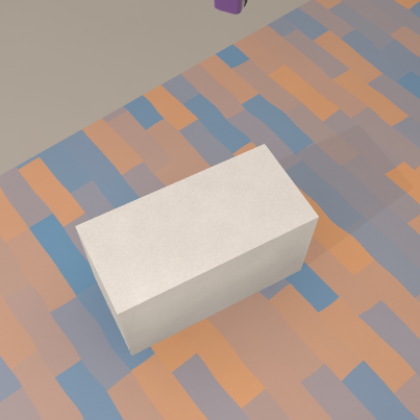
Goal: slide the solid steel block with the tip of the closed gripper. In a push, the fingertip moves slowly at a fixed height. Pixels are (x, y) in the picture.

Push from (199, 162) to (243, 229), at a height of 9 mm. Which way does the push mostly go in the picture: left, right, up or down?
down

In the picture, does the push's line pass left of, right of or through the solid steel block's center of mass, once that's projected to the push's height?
Right of it

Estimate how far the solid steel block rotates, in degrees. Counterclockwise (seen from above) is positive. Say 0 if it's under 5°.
-25
